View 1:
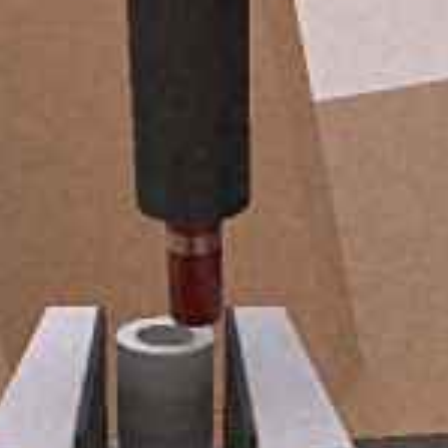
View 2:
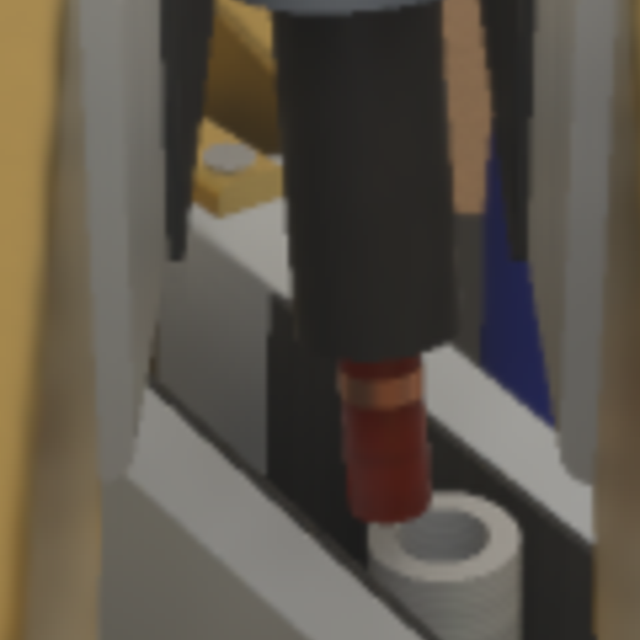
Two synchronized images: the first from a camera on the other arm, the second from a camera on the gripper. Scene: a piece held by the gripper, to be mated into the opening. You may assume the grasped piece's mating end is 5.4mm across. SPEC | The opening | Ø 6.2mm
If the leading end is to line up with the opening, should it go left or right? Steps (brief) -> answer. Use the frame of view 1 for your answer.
Leading end at (196, 315), opening at (165, 335)
Gap along the axis ≈ 2.7 mm
Pushed straight in, it lands at (196, 340)
Its miss has a component of 30.9 px right
Scale that way ≈ 9.95 px/mm
Offset = 30.9 / 9.95 = 3.1 mm
Answer: left

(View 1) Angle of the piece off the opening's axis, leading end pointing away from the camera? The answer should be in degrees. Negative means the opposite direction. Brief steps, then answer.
If it were straight, the piece would be seen about 69° from end-on
It's seen about 62° from end-on
Its tail end leans 69 - 62 = 7° closer to the camera, so its leading end points farther from the camera
Answer: 7

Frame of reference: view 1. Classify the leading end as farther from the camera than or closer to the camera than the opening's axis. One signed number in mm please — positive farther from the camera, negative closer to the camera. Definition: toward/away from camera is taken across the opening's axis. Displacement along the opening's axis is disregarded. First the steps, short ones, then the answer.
View 1: leading end at (196, 315), opening at (165, 335)
View 2: leading end at (390, 505), opening at (443, 535)
Let g be the gap along the axis, d the offset away from view 1's camera, and s the offset to the right in view 1
s ≈ 3.1 mm
In view 1 it looks 1.9 mm out along the axis: 0.93 g + 0.37 d = 1.9
In view 2 it looks 1.9 mm out along the axis: 0.83 g - 0.44 d - 0.34 s = 1.9
Solving: g = 2.7 mm, d = -1.6 mm
Answer: -1.6
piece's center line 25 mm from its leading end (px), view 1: (189, 65)
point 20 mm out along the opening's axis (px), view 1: (165, 137)
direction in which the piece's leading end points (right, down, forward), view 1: [0.04, 0.85, 0.53]
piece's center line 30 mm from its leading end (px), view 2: (359, 56)
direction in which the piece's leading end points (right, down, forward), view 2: [0.07, 0.99, 0.15]
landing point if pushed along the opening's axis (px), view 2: (391, 541)
